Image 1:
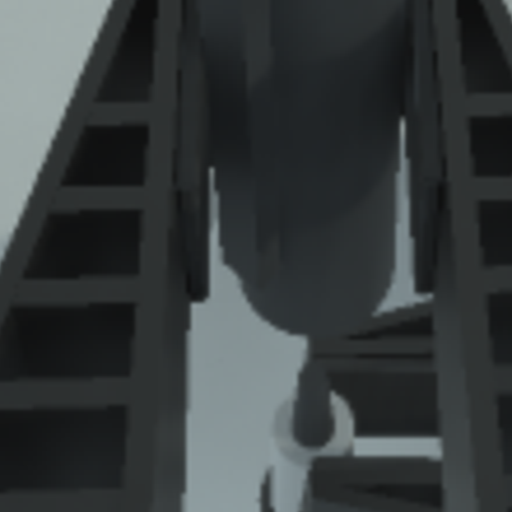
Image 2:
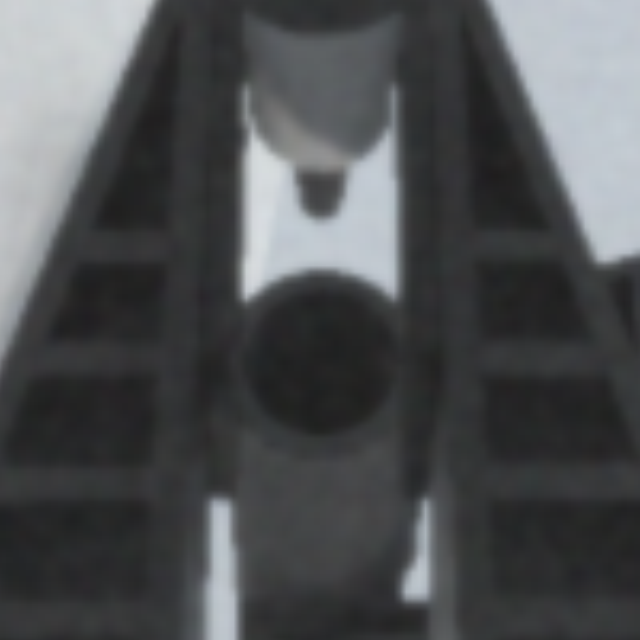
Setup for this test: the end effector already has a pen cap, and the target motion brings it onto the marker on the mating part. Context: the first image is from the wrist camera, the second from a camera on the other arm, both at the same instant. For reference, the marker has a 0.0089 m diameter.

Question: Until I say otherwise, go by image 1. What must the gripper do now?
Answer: It's lined up and straight, so slide it straight on.
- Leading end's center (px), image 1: (316, 263)
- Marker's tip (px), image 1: (312, 377)
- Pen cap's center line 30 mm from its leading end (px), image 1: (312, 63)
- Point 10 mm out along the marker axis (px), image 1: (311, 327)
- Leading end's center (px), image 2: (321, 360)
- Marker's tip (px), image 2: (321, 200)
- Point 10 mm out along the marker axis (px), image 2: (320, 275)
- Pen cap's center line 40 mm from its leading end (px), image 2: (319, 572)
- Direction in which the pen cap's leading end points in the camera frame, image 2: [0.02, -0.62, -0.79]
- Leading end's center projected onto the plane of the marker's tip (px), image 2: (321, 207)
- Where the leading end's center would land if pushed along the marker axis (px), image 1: (317, 377)
